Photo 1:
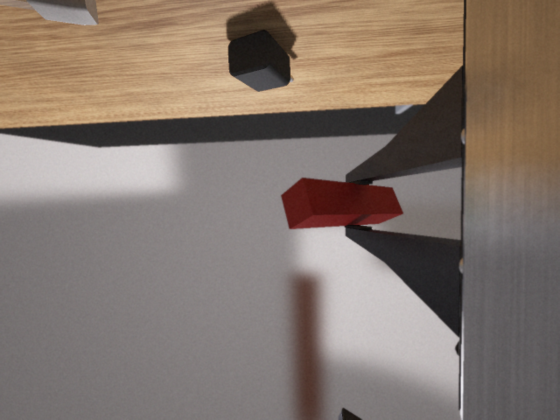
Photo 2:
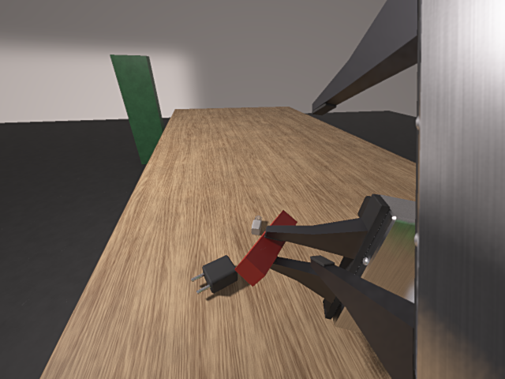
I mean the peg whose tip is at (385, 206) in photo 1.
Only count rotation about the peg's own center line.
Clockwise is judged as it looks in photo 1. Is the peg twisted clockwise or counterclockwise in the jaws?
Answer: counterclockwise
